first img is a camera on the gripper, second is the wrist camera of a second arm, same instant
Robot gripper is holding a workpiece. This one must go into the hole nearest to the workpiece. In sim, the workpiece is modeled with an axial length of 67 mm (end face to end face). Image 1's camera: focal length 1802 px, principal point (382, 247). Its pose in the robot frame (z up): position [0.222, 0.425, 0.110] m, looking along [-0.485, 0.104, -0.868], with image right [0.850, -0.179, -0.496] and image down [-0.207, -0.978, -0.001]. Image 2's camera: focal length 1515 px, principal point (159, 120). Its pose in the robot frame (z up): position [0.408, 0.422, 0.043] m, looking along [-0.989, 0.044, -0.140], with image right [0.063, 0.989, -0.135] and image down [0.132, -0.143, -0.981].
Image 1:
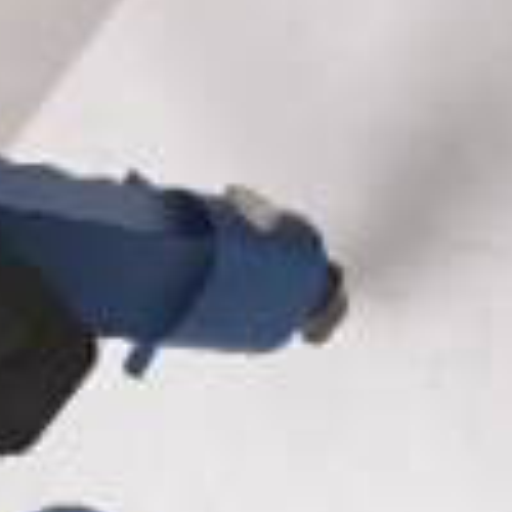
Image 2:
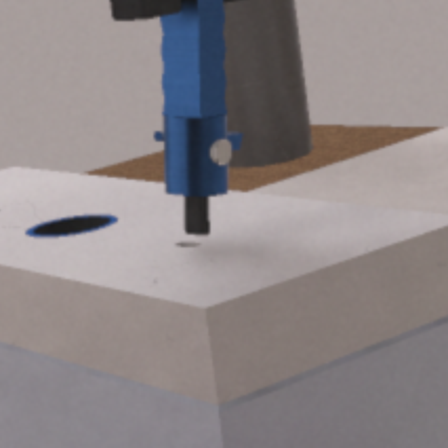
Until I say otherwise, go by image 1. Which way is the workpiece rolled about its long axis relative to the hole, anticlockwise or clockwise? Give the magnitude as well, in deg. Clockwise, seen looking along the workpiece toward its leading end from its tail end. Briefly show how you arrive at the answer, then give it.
Across its leading end, its midline runs from (307, 315) to (339, 264)
Matched to the hole, that would run from (304, 311) to (342, 268)
So it's rolled about 10° anticlockwise
Answer: 10 deg anticlockwise
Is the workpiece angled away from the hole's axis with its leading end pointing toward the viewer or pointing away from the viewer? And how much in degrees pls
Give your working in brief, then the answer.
If it were straight, the workpiece would be seen about 32° from end-on
It's seen about 35° from end-on
Its tail end leans 35 - 32 = 3° away from the viewer, so its leading end points toward the viewer
Answer: 3 deg toward
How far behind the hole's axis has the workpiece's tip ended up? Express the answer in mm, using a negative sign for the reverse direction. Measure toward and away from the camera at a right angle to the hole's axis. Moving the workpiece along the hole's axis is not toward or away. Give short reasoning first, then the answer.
Image 1: leading end at (323, 290), hole at (323, 315)
Image 2: leading end at (197, 233), hole at (187, 244)
Let g be the gap along the axis, d the offset away from image 1's camera, and s the offset downward in image 1
s ≈ -2.1 mm
In image 1 it looks -0.1 mm out along the axis: 0.53 g + 0.85 d + 0.01 s = -0.1
In image 2 it looks 1.6 mm out along the axis: 0.98 g + 0.22 d + 0.02 s = 1.6
Solving: g = 2.0 mm, d = -1.3 mm
Answer: -1.3
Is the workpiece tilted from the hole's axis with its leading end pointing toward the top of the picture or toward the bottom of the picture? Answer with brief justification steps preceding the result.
Leading end at (323, 290)
30 mm back along its center line: (71, 252)
If it were straight, that would be at (88, 299)
The difference has a component of 47.6 px toward the top of the picture
At about 14.86 px/mm, that's 47.6 / 14.86 = 3.2 mm
Its tail end leans asin(3.2 / 30) = 6° that way, so its leading end points toward the bottom of the picture
Answer: Down
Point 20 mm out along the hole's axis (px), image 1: (180, 324)
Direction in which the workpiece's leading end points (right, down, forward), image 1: [0.54, 0.11, 0.84]
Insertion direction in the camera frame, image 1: [0.50, 0.00, 0.87]
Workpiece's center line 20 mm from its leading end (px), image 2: (194, 120)
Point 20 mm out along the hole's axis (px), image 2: (172, 134)
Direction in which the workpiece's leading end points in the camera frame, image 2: [0.02, 0.99, 0.10]
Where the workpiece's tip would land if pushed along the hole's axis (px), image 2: (198, 244)
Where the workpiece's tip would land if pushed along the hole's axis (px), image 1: (336, 289)
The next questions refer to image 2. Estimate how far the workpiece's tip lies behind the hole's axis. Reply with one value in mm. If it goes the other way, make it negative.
-1.6
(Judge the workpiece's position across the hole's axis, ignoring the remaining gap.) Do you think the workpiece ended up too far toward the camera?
Yes
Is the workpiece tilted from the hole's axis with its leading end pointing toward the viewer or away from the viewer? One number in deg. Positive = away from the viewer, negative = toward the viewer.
-2
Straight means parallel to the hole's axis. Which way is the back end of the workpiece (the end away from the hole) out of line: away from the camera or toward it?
Away from the camera
